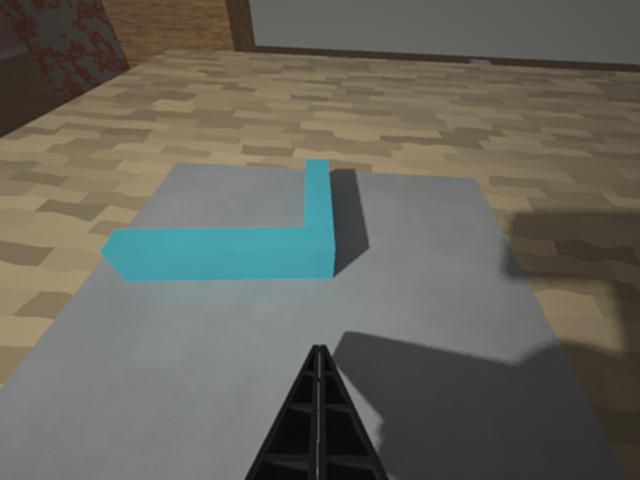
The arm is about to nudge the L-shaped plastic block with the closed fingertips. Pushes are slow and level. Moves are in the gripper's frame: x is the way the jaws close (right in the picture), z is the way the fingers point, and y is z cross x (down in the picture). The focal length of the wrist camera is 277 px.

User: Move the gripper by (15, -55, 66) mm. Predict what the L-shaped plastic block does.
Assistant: It slides, and turns counterclockwise by about 20° (seen from above).
